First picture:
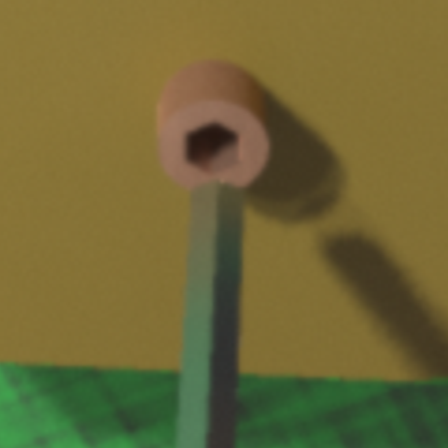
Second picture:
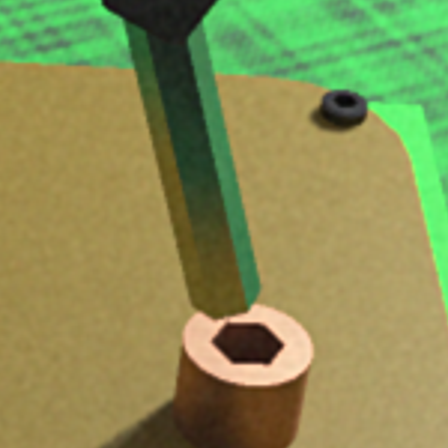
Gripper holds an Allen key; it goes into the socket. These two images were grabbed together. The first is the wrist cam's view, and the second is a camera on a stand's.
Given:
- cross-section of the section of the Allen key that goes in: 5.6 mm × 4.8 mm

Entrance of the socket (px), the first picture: (212, 148)
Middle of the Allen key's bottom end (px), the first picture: (218, 196)
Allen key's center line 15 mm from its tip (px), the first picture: (212, 330)
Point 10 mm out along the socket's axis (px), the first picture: (213, 208)
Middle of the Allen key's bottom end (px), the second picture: (227, 301)
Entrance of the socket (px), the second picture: (247, 343)
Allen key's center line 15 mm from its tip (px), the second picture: (190, 143)
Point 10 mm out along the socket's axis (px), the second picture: (265, 240)
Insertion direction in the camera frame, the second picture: [-0.11, 0.81, 0.57]
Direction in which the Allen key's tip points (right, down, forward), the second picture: [0.19, 0.81, 0.56]
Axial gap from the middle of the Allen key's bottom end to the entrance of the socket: 4.5 mm
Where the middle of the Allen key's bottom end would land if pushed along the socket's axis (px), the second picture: (219, 347)
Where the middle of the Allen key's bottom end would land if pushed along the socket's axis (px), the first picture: (218, 169)

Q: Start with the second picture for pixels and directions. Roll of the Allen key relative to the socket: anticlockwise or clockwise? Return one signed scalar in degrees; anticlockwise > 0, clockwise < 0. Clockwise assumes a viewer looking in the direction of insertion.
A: 3.3

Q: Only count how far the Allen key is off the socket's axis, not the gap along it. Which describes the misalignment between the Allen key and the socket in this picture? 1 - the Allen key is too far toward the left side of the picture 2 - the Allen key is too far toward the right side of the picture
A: 1

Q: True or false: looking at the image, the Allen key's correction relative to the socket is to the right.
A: True

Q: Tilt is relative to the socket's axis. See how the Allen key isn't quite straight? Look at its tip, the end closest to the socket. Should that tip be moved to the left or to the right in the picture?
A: Left

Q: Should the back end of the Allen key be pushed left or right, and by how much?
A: Right, 17.3°

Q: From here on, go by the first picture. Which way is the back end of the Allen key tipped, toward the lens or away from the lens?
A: Away from the lens

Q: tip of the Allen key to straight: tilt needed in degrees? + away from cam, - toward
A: +17.3°

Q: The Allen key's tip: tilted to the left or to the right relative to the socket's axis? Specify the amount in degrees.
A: 2.4° right

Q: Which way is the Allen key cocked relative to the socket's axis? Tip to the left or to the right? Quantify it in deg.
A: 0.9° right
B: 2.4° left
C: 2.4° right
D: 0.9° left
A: C
